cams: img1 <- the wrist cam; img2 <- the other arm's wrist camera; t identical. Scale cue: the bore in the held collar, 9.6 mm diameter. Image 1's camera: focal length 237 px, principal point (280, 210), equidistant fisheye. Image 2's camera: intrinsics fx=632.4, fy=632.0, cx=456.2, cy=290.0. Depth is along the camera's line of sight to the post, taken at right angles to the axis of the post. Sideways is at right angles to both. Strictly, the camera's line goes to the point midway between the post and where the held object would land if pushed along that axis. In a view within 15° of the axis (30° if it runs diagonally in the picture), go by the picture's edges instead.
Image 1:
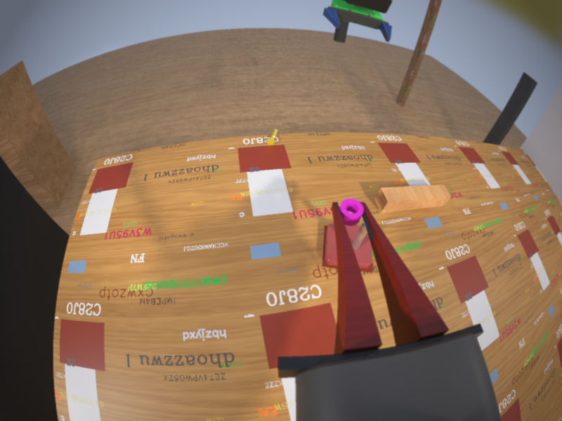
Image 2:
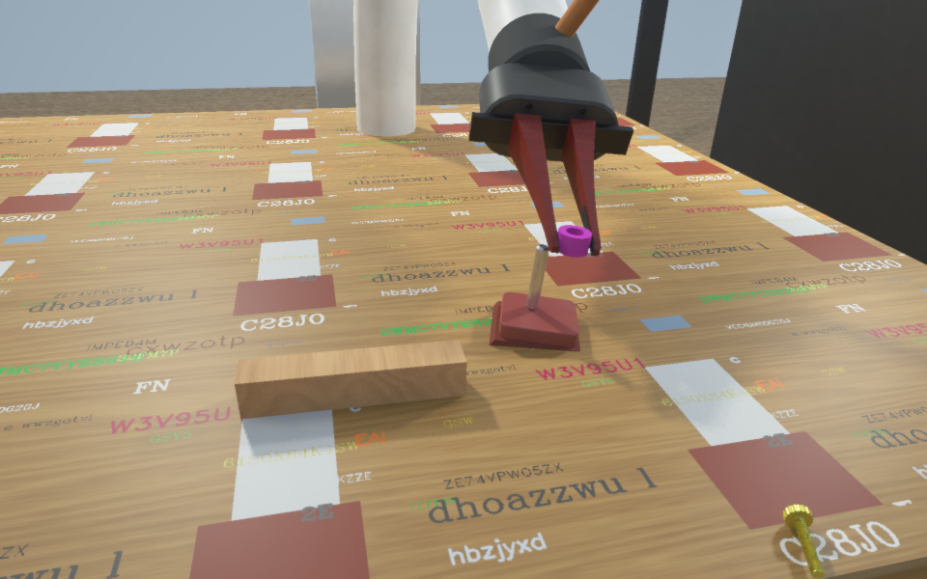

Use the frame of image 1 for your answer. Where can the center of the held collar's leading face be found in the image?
(348, 216)
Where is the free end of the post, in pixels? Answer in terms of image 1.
(366, 223)
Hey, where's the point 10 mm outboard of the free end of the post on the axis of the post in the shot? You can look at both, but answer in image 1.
(370, 216)
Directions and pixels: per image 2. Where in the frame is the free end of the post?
(543, 246)
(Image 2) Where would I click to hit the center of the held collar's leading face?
(571, 250)
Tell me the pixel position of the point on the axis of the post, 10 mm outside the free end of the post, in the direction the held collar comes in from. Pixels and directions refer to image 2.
(546, 228)
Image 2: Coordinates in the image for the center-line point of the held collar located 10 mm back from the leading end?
(574, 232)
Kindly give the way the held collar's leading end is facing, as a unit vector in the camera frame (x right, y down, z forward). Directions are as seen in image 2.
[-0.10, 0.87, 0.48]
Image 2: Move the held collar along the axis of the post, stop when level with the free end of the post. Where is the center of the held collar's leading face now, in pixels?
(570, 252)
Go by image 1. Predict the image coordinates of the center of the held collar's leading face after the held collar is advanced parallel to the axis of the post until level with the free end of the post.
(348, 217)
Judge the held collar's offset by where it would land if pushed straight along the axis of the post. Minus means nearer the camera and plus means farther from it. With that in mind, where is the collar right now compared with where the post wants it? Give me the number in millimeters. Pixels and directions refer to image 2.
-2 mm
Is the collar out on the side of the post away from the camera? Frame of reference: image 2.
No
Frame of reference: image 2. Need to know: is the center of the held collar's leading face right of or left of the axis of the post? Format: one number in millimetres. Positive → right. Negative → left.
15
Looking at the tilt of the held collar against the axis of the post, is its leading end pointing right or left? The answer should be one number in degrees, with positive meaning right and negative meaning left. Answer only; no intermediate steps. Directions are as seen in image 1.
0
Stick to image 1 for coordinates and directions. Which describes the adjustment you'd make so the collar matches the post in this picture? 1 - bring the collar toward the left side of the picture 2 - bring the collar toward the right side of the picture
2
